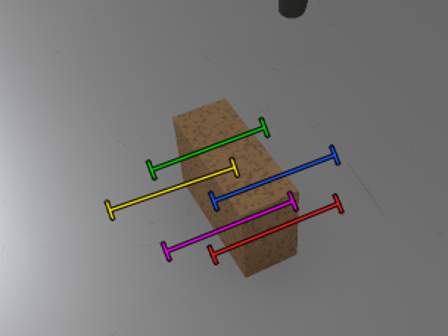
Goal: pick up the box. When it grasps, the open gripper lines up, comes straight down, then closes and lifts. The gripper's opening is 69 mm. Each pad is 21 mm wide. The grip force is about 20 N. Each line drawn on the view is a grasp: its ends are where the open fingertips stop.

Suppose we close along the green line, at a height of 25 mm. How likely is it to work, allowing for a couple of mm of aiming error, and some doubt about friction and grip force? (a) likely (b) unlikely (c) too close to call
a
